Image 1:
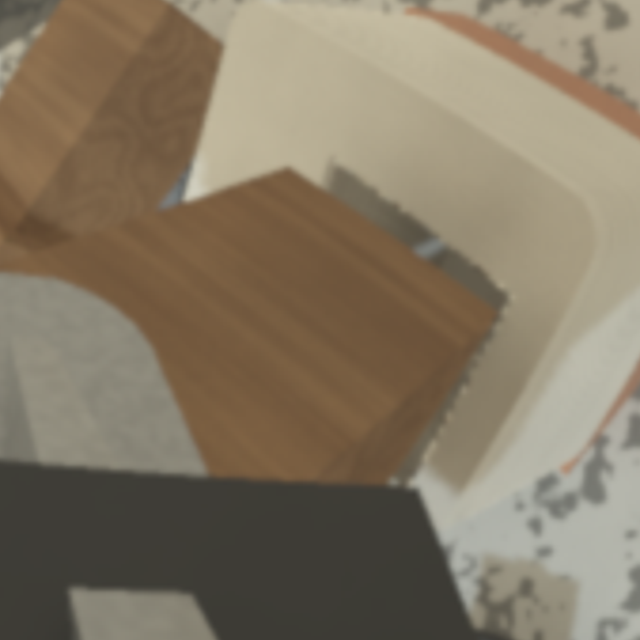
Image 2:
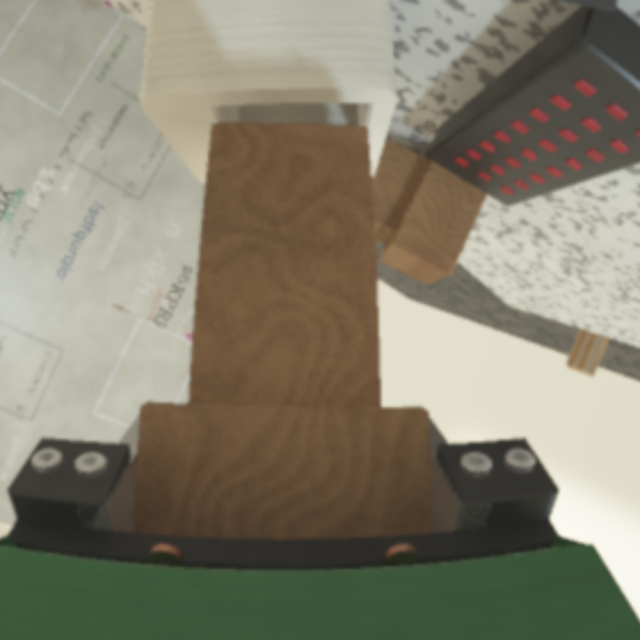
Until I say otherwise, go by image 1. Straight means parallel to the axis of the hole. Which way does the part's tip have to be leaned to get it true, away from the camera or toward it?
Toward

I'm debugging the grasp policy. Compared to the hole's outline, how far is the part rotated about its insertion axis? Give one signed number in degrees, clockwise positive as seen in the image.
4°

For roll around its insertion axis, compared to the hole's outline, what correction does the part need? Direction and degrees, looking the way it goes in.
Counterclockwise 4°

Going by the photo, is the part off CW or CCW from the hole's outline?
It's off 4° CW.

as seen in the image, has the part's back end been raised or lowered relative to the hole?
it's been lowered.

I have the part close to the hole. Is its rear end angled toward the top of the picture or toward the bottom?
Bottom

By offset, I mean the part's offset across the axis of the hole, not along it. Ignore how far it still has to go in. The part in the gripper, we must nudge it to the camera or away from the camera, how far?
Away from the camera, 2.3 mm.

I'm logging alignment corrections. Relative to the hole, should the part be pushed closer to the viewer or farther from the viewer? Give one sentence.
It should be pushed farther from the viewer.

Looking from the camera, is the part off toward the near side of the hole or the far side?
Near side
